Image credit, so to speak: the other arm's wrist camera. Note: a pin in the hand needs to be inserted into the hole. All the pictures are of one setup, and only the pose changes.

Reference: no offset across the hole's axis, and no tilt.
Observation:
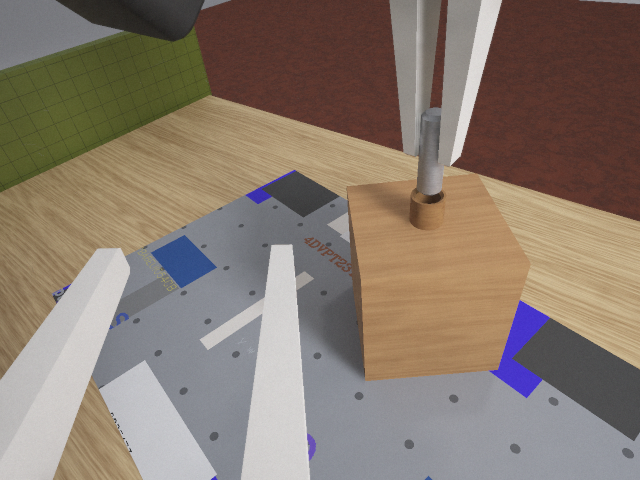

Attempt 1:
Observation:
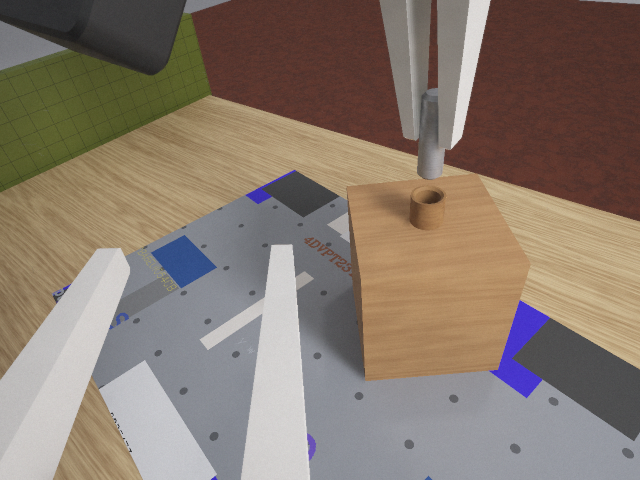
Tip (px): [429, 175]

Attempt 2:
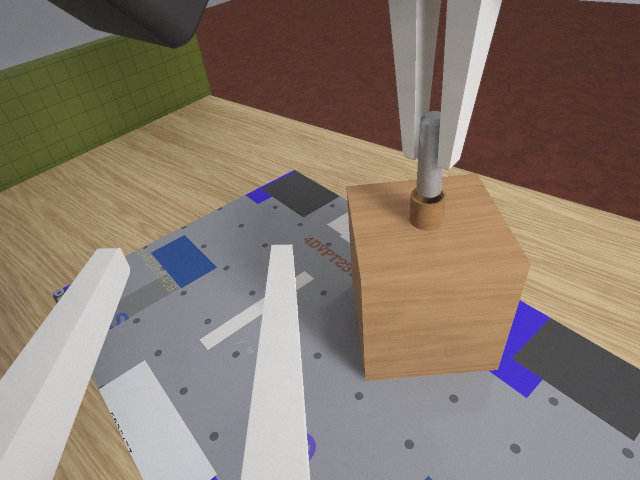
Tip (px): [428, 193]

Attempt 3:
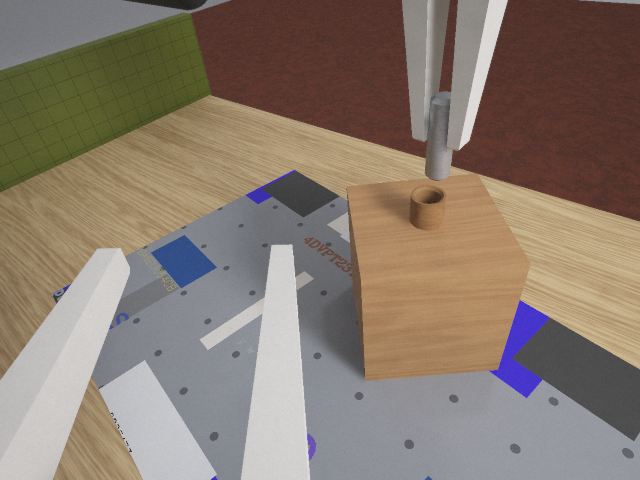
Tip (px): [436, 176]

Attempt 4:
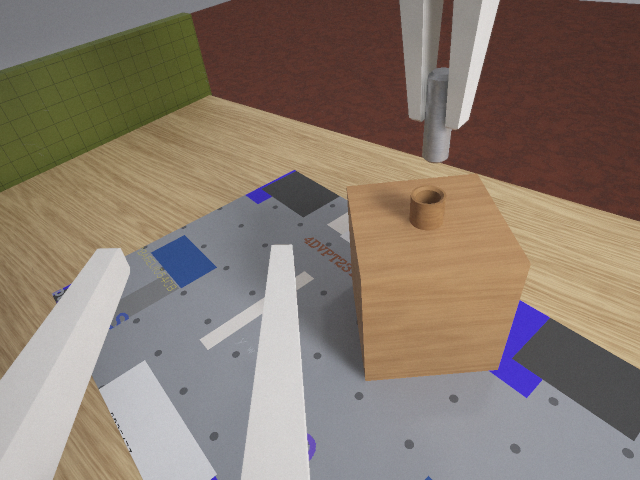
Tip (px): [434, 158]

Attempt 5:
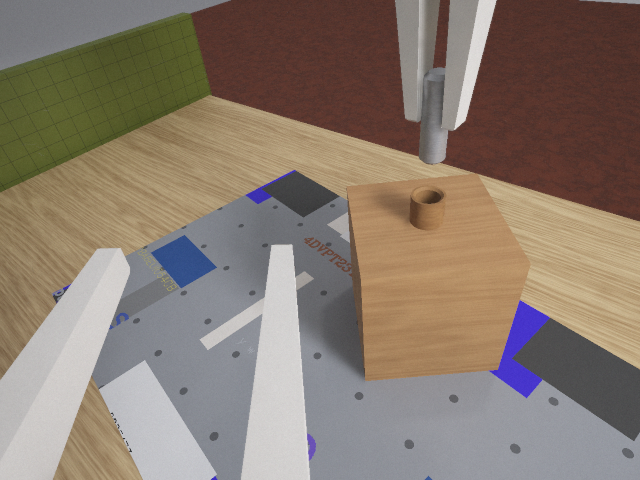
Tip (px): [431, 160]

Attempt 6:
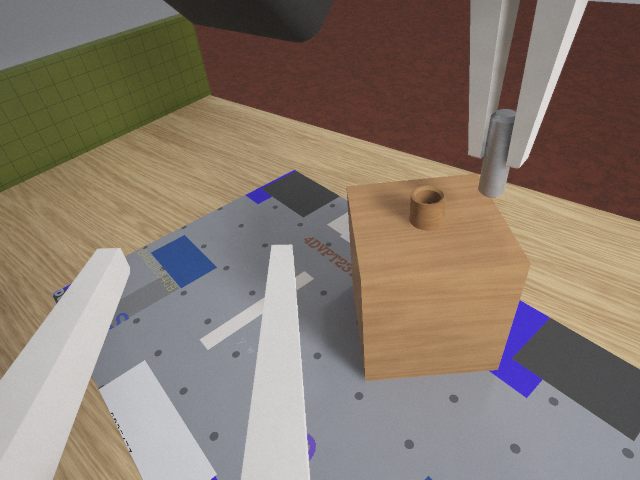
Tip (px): [490, 192]

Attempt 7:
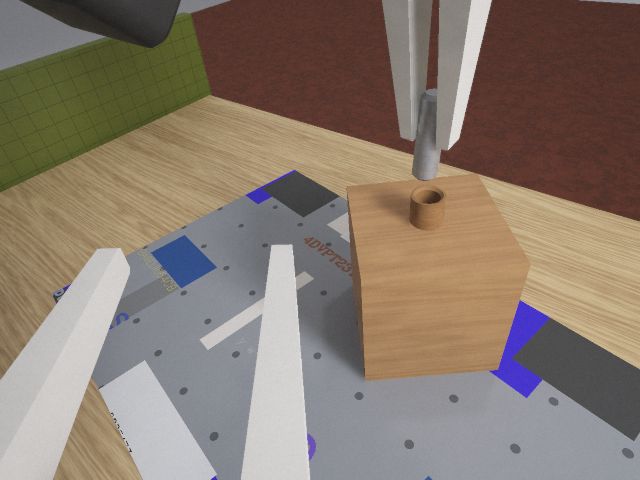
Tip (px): [423, 176]
